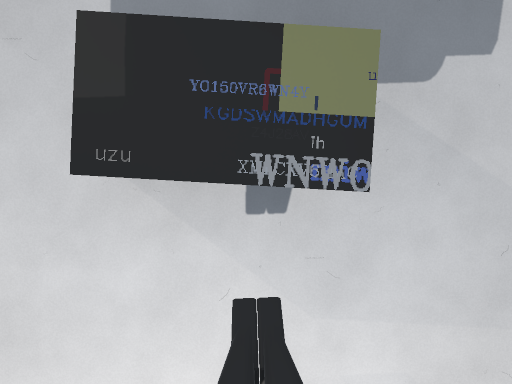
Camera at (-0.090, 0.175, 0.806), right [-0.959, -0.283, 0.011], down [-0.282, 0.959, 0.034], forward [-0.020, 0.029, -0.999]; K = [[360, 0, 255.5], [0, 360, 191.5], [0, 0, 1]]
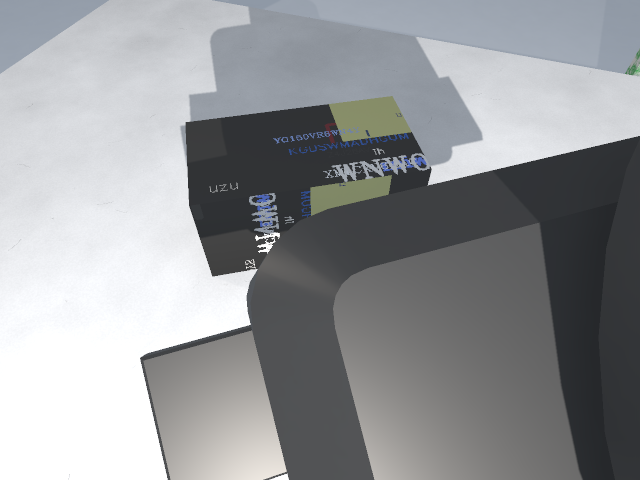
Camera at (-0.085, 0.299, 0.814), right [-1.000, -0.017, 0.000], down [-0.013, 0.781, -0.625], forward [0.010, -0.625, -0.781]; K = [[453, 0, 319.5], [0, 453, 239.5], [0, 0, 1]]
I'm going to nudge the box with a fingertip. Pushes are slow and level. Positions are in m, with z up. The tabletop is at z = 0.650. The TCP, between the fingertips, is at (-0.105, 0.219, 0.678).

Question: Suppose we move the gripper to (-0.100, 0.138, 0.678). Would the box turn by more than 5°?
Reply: Yes.

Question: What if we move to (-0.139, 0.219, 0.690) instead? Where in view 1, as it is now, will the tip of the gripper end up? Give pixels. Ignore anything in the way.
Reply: (358, 351)

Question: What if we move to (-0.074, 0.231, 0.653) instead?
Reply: (180, 296)

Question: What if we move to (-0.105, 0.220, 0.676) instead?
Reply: (255, 310)

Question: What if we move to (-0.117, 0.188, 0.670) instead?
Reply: (310, 234)
